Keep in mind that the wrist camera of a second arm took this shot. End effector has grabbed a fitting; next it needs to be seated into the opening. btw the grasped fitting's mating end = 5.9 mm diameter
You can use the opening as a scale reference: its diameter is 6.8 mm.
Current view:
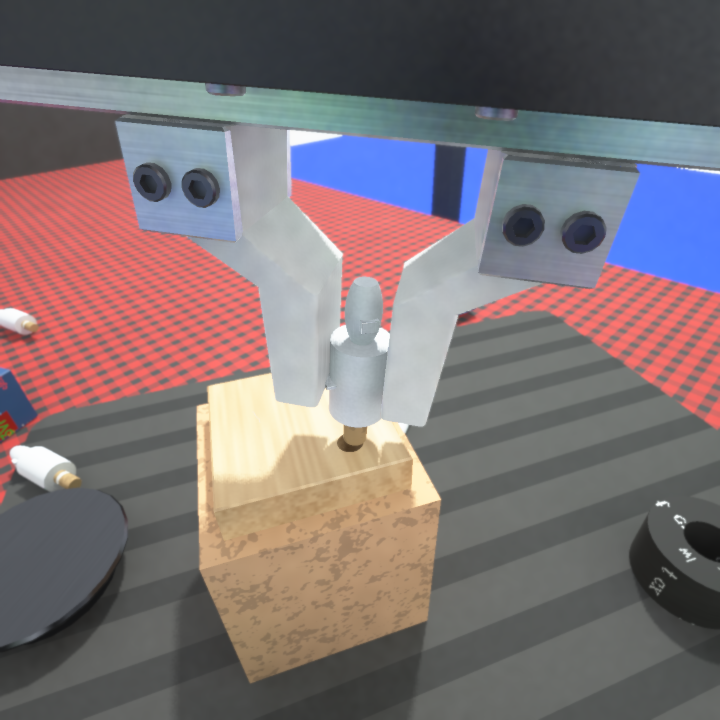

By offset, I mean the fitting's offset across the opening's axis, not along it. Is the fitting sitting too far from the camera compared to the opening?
Yes
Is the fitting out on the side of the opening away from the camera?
Yes
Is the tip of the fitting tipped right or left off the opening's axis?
left
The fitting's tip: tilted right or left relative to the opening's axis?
left
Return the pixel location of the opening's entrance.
(350, 442)
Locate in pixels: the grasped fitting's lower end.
(354, 437)
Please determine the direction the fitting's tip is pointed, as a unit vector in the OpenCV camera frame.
[-0.06, 0.82, 0.57]
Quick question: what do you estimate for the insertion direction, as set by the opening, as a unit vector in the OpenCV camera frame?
[0.03, 0.81, 0.58]
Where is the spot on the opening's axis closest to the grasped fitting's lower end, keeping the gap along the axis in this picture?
(350, 440)
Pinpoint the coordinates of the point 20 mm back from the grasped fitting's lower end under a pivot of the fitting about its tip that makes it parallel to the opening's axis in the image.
(351, 375)
